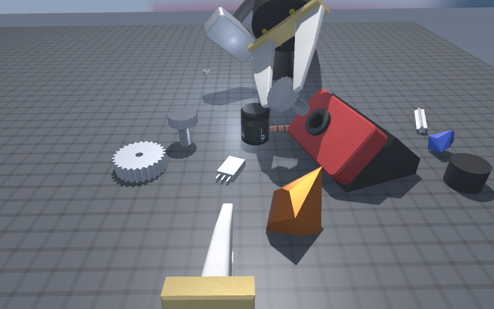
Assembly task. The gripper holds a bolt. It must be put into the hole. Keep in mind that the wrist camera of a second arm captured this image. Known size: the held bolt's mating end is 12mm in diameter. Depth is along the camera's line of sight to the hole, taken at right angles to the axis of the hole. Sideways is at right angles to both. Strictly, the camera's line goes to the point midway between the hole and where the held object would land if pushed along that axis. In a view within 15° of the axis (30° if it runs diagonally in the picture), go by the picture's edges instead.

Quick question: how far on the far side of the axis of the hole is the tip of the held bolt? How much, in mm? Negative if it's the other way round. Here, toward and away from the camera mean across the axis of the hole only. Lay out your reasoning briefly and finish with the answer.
Tip at (304, 110), hole at (316, 120)
Gap along the axis ≈ 11.9 mm
Pushed straight in, it lands at (312, 116)
Its miss has a component of 5.4 px to the far side
Scale that way ≈ 0.74 px/mm
Offset = 5.4 / 0.74 = 7.3 mm
Final answer: +7.3

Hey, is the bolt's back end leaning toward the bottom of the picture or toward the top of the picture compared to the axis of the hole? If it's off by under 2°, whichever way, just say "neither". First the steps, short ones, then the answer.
Tip at (304, 110)
30 mm back along its center line: (282, 93)
If it were straight, that would be at (282, 93)
The difference has a component of 0.0 px toward the top of the picture
At about 1.22 px/mm, that's 0.0 / 1.22 = 0.0 mm
Its back end leans asin(0.0 / 30) = 0° that way
Final answer: neither
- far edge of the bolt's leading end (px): (301, 107)
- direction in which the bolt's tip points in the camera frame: [0.72, 0.38, 0.58]
